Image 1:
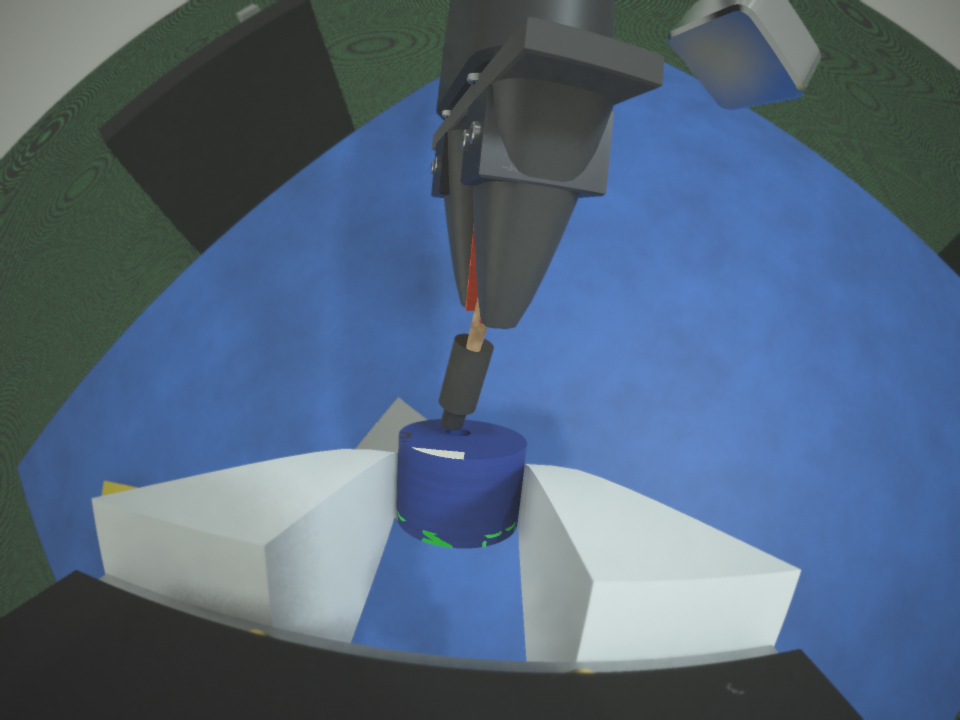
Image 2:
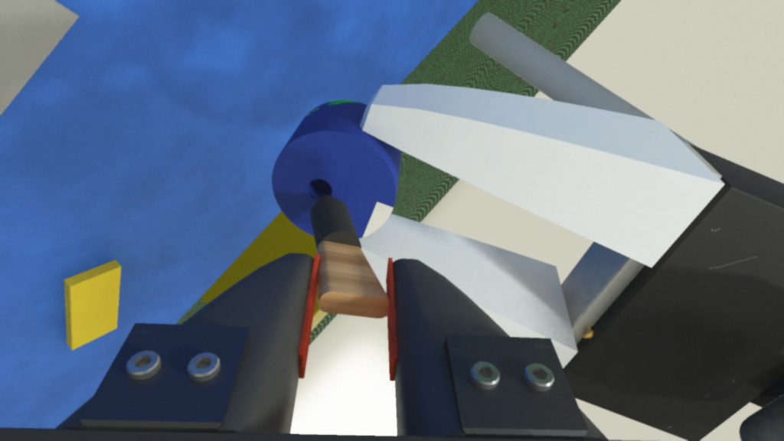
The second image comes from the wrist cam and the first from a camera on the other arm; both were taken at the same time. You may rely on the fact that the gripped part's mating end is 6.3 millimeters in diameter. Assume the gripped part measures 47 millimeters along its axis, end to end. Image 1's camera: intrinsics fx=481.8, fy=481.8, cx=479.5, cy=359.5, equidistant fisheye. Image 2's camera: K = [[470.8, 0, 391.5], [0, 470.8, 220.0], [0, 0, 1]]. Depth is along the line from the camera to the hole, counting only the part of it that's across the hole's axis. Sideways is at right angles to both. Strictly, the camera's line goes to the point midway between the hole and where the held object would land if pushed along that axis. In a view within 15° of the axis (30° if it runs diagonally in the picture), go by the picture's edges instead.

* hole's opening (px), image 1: (458, 432)
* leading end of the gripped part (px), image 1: (451, 423)
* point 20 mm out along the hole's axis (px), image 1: (463, 363)
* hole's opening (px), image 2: (319, 190)
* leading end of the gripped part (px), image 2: (326, 204)
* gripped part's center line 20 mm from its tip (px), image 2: (336, 239)
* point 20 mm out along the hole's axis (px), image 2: (302, 228)
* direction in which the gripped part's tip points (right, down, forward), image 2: [-0.25, -0.45, 0.86]
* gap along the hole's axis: 3 mm
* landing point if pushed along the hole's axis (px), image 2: (328, 199)
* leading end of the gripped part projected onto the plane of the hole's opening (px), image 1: (450, 435)
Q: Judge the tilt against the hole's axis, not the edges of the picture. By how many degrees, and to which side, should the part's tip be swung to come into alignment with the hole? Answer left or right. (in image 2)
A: 15 degrees, right
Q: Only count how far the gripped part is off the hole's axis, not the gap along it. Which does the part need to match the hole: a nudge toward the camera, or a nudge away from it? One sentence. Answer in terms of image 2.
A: It needs a nudge toward the camera.
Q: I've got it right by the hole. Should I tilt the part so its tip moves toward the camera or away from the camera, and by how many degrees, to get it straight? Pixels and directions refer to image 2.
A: Tip toward the camera, 12°
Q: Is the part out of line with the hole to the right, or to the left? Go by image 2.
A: right
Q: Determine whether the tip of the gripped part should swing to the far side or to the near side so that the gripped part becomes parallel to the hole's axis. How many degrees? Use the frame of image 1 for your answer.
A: near side, 17°
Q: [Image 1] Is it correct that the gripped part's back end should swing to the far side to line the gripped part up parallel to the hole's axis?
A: yes
